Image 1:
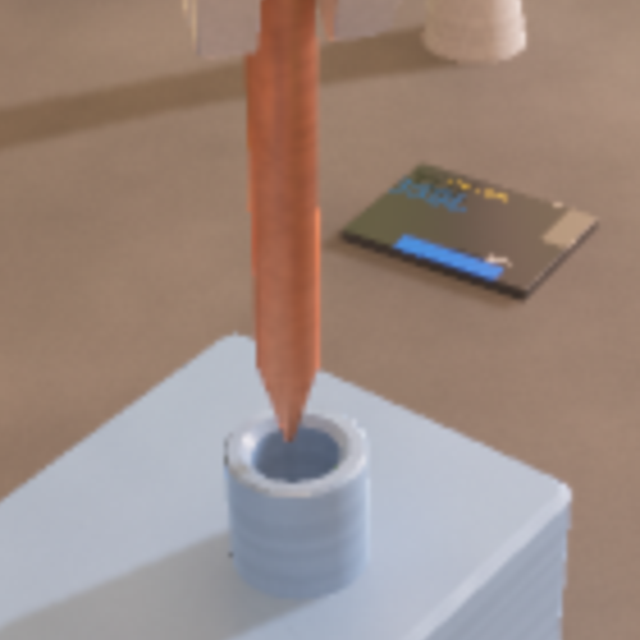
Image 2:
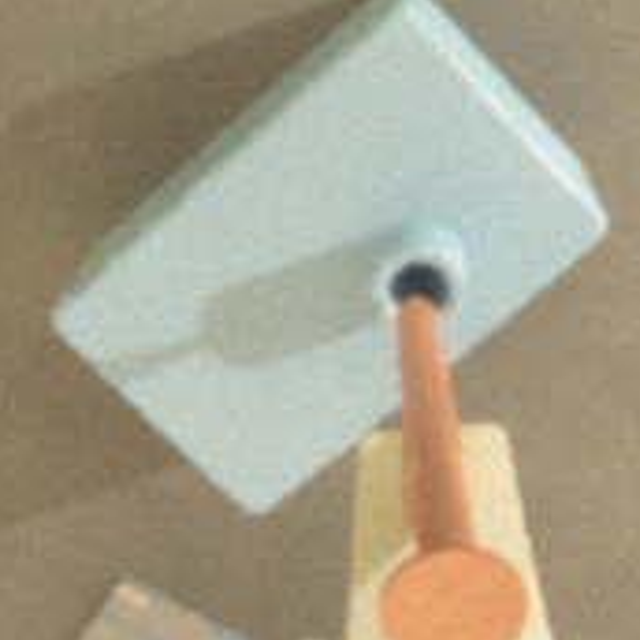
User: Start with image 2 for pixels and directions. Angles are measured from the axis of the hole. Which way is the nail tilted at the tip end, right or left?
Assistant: Left
